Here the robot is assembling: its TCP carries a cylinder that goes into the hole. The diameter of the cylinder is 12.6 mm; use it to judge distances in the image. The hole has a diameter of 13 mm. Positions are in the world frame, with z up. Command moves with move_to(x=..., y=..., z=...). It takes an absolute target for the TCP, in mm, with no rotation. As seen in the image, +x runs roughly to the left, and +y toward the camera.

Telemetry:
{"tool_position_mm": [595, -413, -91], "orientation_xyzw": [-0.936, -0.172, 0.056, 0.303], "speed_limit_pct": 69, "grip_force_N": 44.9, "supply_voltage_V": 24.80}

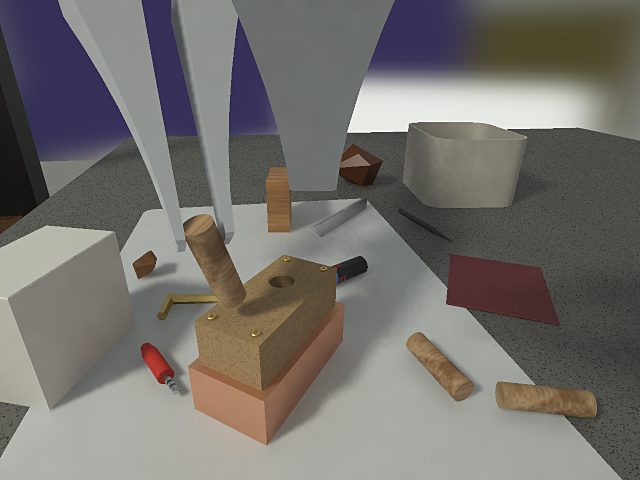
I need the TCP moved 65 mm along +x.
move_to(x=660, y=-413, z=-91)
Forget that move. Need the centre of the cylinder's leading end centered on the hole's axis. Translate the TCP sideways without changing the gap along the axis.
move_to(x=574, y=-443, z=-91)
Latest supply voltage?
24.80 V
